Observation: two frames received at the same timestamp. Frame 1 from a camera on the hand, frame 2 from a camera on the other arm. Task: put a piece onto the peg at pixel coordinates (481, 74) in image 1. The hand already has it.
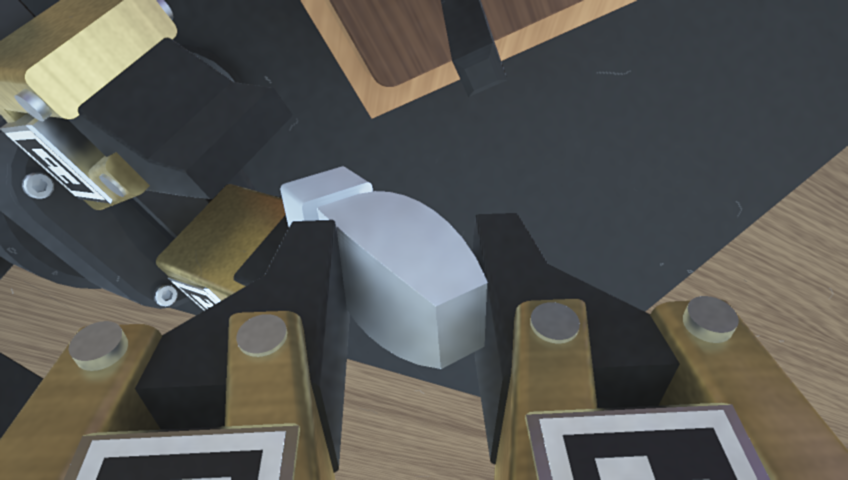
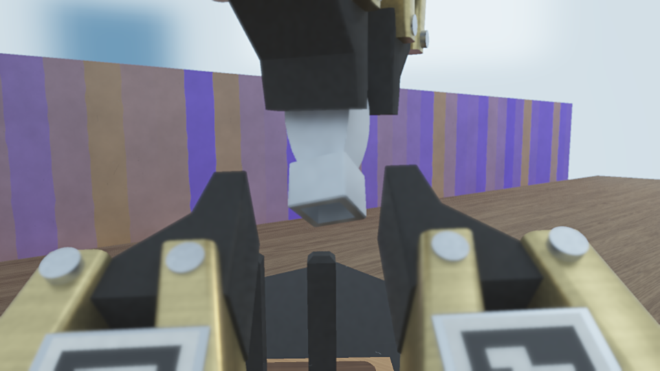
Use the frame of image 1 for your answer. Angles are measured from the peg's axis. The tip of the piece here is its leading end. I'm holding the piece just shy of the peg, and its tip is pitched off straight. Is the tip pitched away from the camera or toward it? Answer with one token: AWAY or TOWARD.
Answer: AWAY
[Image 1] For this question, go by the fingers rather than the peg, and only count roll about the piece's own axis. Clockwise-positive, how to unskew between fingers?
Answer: +4°
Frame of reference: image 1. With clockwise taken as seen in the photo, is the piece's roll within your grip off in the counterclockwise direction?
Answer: Yes
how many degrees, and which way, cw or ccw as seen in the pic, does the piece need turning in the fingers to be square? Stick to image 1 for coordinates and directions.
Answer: 4° cw
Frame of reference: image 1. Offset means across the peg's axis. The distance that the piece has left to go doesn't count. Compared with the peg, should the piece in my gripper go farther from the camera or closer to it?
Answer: It should go closer to the camera.
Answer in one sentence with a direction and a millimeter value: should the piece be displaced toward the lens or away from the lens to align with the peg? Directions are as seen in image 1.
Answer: It should be displaced 15 mm toward the lens.
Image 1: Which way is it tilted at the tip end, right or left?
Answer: left
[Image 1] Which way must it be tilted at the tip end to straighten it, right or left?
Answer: right
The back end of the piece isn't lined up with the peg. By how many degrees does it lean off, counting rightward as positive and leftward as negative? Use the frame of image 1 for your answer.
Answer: +30°
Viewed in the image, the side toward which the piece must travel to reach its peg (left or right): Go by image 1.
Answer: Right
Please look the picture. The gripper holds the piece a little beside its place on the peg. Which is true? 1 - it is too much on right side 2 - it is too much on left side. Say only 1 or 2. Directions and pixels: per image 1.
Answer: 2
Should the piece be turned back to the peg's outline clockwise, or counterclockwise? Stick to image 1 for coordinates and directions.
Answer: counterclockwise
